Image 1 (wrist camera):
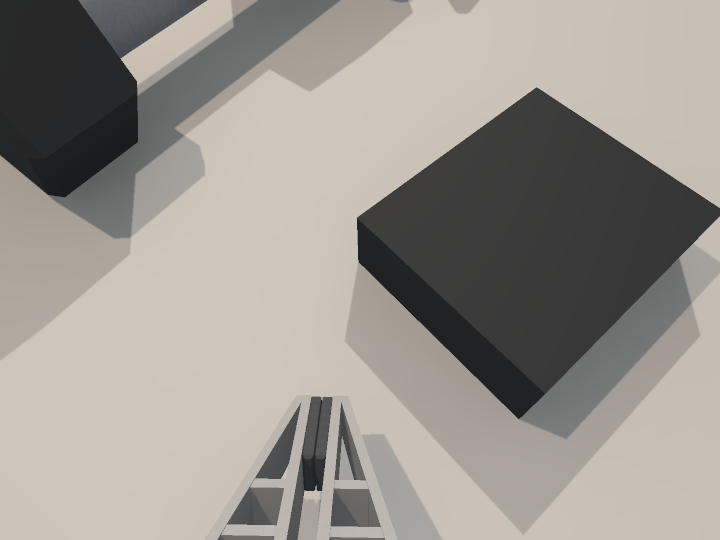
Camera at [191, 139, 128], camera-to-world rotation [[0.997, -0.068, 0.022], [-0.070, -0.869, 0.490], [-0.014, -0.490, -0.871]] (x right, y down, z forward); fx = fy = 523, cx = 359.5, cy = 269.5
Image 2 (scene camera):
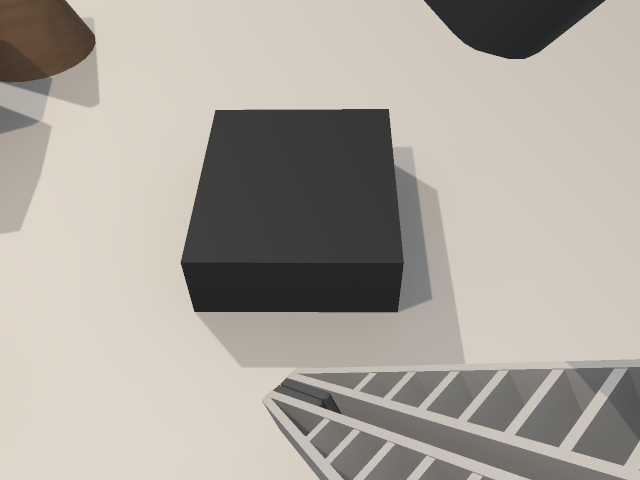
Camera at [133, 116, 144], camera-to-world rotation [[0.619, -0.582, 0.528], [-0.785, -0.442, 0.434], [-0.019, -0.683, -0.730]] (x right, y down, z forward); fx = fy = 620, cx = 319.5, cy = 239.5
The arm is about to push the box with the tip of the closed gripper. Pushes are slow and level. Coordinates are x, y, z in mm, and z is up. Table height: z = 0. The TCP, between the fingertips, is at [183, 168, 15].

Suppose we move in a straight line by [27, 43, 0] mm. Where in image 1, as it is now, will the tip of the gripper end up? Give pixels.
[422, 237]

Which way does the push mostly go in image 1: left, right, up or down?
up

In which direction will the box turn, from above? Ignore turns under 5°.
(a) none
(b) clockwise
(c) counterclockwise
b

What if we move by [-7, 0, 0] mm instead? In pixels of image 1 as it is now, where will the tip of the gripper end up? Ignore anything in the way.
[290, 414]

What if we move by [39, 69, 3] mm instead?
[454, 149]

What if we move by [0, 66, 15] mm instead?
[309, 133]
